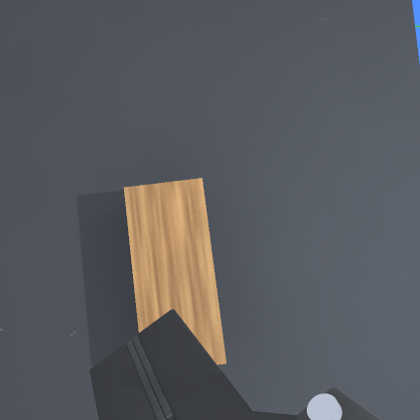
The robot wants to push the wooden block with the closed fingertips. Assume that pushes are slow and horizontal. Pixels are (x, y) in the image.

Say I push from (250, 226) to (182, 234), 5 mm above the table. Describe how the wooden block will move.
It slides, and turns counterclockwise by about 15° (seen from above).
